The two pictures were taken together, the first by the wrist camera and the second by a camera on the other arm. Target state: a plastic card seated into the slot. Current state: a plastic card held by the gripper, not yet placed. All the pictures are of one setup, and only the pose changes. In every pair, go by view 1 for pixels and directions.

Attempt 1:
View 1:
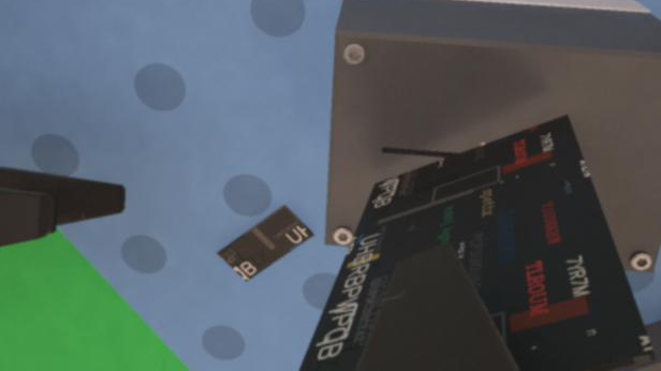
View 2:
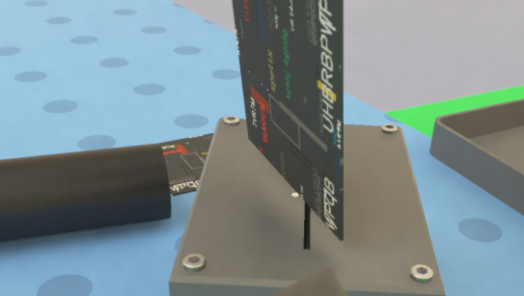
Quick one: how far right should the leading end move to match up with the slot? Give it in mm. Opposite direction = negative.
3

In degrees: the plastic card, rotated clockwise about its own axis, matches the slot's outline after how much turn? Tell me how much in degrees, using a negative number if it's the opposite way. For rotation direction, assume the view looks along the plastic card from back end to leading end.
30

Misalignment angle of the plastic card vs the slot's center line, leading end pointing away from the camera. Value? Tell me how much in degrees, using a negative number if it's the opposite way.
8

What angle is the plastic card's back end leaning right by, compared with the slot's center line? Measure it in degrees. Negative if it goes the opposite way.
-7

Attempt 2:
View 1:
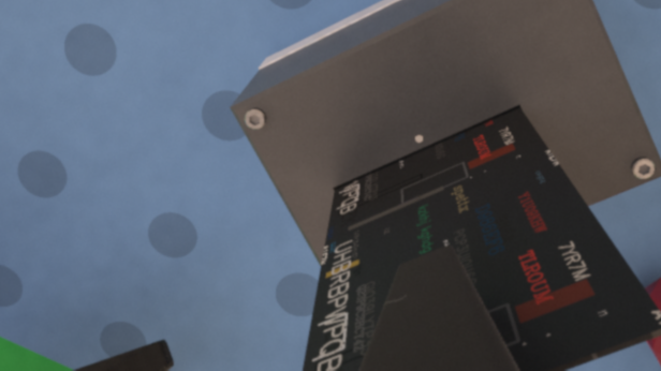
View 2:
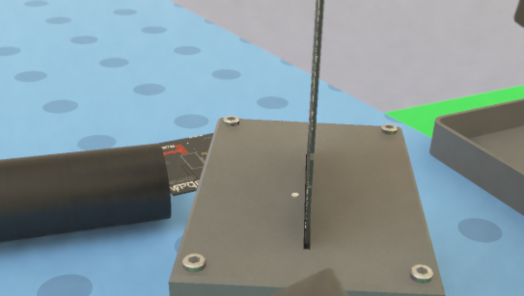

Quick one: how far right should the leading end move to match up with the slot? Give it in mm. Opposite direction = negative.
0

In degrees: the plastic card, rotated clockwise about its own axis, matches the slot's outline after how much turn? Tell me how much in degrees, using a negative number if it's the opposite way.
0

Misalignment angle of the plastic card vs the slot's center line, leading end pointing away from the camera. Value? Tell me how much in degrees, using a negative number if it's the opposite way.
0

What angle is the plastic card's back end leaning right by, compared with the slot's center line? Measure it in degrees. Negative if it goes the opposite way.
0

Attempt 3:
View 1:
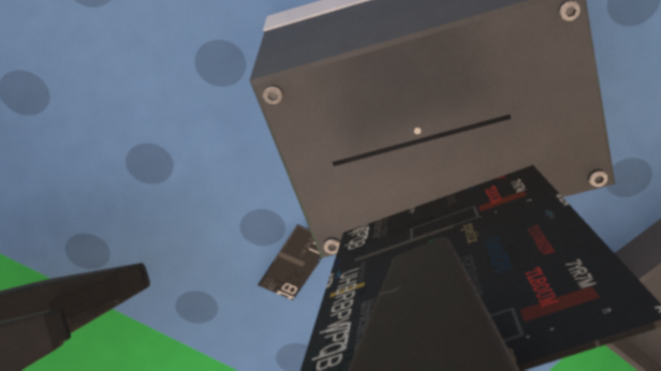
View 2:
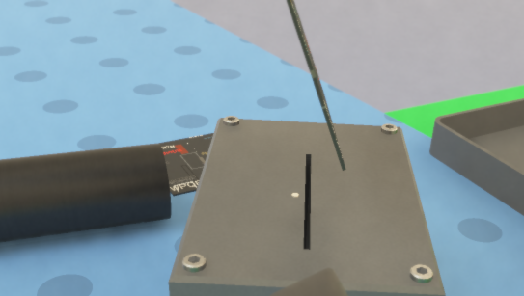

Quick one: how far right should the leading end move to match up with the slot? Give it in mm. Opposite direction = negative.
0

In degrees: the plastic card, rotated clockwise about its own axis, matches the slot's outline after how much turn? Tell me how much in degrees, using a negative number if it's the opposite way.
5

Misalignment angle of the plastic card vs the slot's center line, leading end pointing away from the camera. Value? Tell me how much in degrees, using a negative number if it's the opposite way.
21

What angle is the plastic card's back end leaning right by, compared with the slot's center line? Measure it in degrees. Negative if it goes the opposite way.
-1

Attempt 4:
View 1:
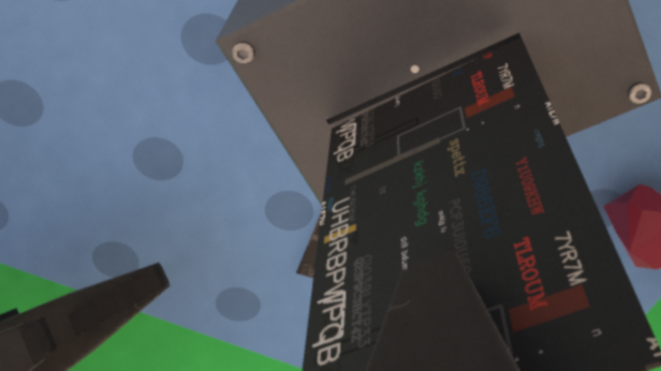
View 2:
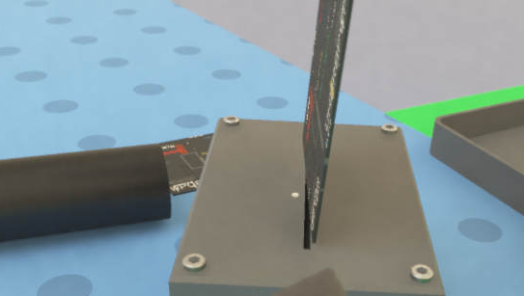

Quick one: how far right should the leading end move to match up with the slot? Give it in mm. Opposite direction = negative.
0

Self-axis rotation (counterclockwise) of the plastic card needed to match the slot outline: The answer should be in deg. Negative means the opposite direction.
-4

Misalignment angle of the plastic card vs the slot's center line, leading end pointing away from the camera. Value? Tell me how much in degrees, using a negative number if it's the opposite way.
-4

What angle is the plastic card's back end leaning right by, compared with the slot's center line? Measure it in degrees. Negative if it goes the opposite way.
-4

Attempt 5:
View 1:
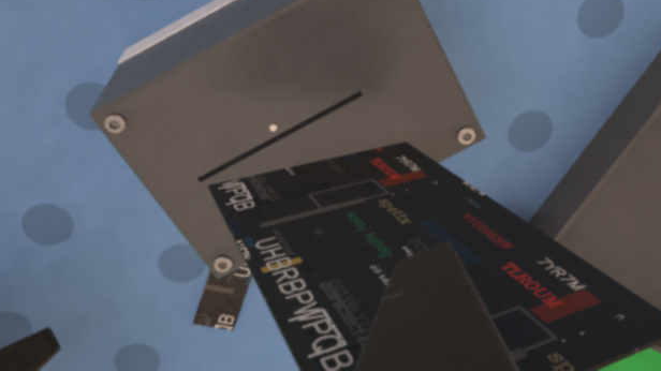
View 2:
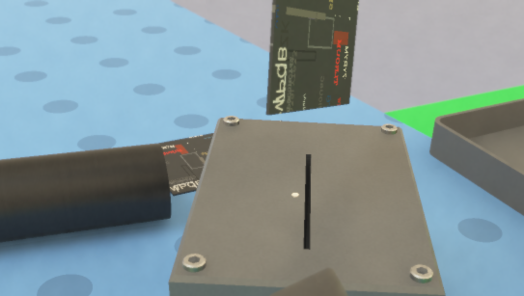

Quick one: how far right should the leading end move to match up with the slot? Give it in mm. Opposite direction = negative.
-8

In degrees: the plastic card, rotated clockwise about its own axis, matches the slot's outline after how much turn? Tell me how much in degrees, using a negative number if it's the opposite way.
-26

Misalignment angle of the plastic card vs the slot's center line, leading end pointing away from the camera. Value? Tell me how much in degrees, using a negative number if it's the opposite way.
6

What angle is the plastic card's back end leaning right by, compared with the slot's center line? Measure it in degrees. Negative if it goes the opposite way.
16
